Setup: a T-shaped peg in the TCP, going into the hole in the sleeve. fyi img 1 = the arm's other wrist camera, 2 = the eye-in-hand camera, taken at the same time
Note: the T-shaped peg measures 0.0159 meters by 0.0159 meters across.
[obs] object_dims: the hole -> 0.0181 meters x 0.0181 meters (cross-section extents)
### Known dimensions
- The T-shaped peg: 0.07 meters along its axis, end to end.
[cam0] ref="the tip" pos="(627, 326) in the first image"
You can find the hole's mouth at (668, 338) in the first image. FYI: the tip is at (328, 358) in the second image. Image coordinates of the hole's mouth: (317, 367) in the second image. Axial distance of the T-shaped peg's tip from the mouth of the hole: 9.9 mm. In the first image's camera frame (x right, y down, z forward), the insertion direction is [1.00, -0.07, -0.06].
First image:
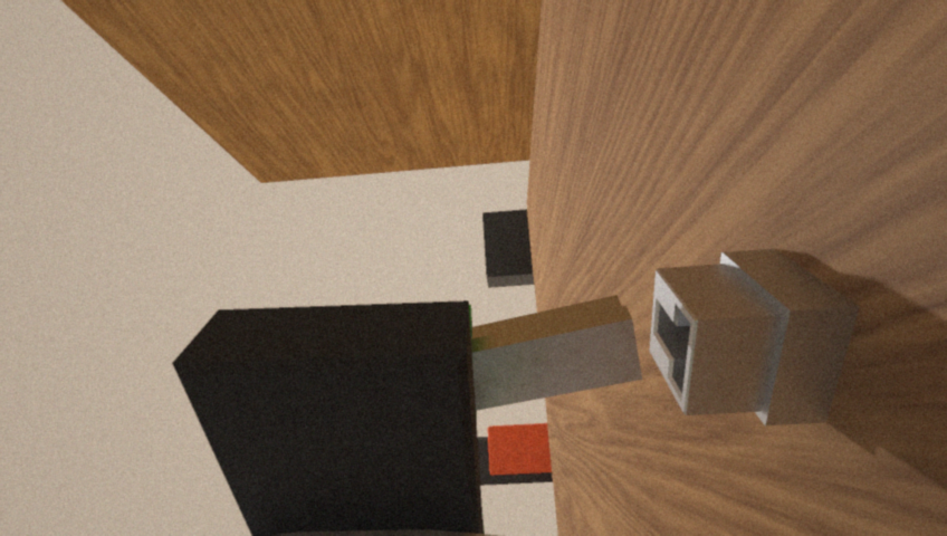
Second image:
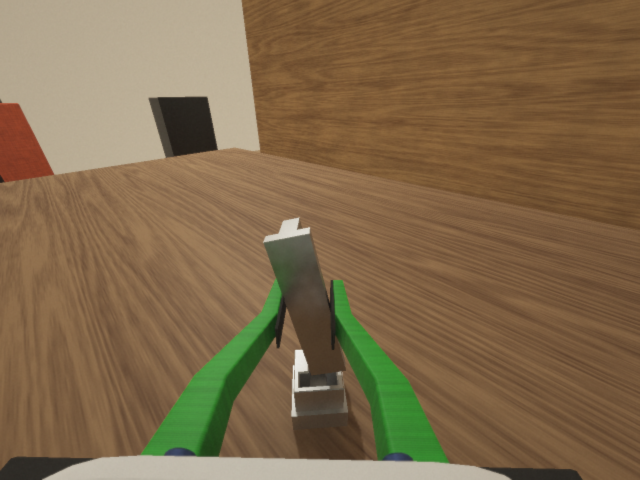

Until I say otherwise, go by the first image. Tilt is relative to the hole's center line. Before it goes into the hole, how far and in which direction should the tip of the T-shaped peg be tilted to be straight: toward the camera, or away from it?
8° away from the camera
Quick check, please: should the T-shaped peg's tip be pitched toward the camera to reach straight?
No
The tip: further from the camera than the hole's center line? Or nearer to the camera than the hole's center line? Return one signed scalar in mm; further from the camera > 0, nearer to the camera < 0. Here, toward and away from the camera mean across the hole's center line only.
-5
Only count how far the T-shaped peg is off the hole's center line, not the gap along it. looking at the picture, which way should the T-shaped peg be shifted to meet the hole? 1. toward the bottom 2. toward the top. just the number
1
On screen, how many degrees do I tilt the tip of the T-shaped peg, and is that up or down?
8°, down
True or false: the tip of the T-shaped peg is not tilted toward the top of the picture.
False
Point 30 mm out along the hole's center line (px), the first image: (534, 346)
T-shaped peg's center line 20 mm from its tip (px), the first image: (536, 345)
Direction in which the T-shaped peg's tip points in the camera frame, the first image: [0.96, -0.23, -0.17]
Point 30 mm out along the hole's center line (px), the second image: (316, 324)
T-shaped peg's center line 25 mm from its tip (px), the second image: (316, 319)
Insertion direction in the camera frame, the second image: [0.02, 0.88, 0.48]
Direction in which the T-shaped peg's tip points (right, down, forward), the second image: [0.22, 0.87, 0.45]
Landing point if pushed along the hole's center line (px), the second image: (328, 371)
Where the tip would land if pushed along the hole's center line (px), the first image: (674, 323)
